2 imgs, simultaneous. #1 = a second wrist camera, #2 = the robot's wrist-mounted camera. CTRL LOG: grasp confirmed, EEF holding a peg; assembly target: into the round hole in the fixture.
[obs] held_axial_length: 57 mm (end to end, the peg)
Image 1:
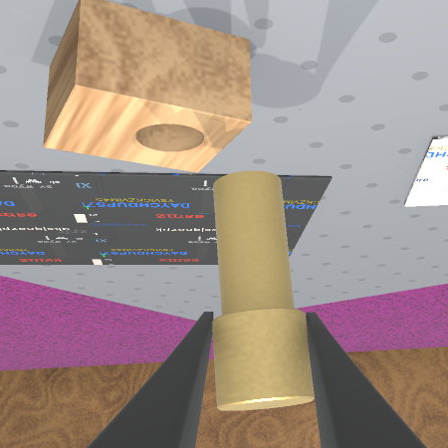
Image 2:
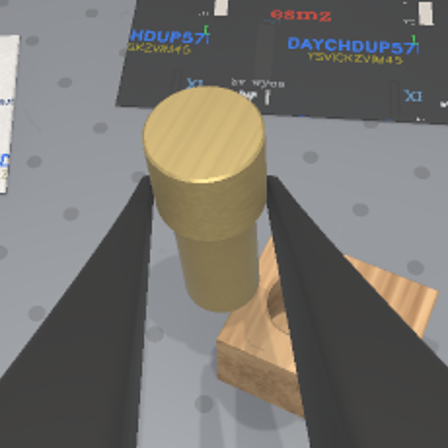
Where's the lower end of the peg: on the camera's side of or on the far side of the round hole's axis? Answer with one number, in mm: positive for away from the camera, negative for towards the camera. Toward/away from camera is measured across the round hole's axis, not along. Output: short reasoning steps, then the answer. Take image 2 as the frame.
Image 2: leading end at (222, 278), round hole at (303, 302)
Image 1: leading end at (247, 184), round hole at (170, 140)
Let g be the gap along the axis, d the offset away from image 2's camera, and s the offset to the right in image 2
s ≈ -20.3 mm
In image 2 it looks 2.4 mm out along the axis: 0.48 g + 0.88 d + 0.08 s = 2.4
In image 1 it looks 10.9 mm out along the axis: 0.9 g + 0.43 d + 0.01 s = 10.9
Solving: g = 13.7 mm, d = -2.9 mm
=> -2.9
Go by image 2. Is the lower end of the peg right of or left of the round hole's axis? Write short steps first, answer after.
Leading end at (222, 278), round hole at (303, 302)
Gap along the axis ≈ 13.4 mm
Pushed straight in, it lands at (222, 305)
Its miss has a component of 80.7 px left
Scale that way ≈ 3.98 px/mm
Offset = 80.7 / 3.98 = 20.3 mm
=> left
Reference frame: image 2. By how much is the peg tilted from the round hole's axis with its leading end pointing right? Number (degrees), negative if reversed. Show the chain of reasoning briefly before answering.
Leading end at (222, 278)
50 mm back along its center line: (205, 152)
If it were straight, that would be at (220, 150)
The difference has a component of 14.3 px left
At about 5.16 px/mm, that's 14.3 / 5.16 = 2.8 mm
Its back end leans asin(2.8 / 50) = 3° that way, so its leading end points right
=> 3
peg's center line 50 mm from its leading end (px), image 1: (263, 376)
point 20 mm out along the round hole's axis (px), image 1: (169, 210)
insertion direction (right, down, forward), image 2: [0.04, 0.58, 0.82]
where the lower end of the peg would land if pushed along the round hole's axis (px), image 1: (245, 138)
